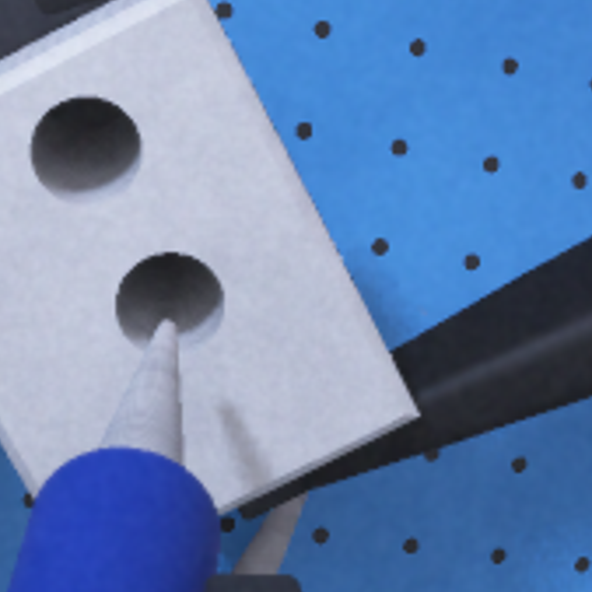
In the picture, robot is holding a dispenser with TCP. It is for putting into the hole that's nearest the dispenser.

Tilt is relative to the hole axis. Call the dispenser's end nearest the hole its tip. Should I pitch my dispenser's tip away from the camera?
Yes.
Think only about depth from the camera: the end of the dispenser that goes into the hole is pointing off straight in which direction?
Toward the camera
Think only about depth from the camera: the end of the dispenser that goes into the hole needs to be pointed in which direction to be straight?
Away from the camera
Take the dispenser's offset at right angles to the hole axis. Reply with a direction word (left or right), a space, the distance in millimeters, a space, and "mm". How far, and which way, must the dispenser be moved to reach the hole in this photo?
right 1 mm
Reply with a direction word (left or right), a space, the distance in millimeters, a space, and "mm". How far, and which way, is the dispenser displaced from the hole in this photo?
left 1 mm
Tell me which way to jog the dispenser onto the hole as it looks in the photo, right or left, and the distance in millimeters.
Right, 1 millimeter
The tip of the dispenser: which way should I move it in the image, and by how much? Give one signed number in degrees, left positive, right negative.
8°
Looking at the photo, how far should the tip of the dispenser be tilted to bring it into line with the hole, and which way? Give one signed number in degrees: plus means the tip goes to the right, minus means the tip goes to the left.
-8°
